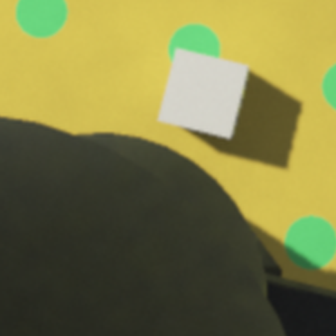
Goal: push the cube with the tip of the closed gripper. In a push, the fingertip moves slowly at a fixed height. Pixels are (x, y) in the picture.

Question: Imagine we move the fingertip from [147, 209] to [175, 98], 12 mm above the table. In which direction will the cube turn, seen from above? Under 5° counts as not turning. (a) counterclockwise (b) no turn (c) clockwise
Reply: c
